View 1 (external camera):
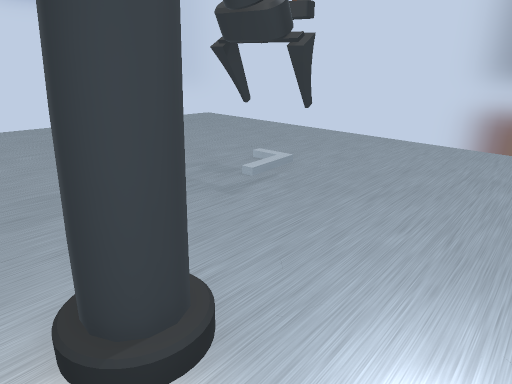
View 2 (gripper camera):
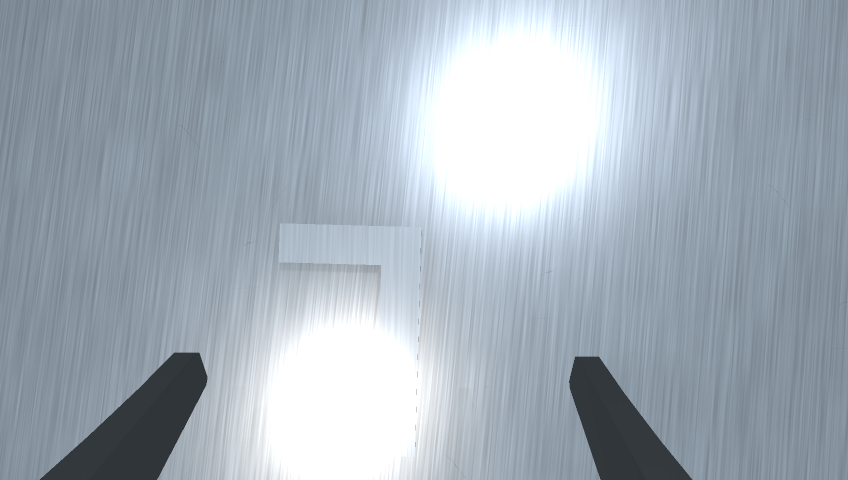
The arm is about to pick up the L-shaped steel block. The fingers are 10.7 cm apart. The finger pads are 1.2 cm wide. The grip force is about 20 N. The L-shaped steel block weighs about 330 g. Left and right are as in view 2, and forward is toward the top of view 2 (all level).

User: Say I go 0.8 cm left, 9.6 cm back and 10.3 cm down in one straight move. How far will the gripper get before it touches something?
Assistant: About 13.5 cm
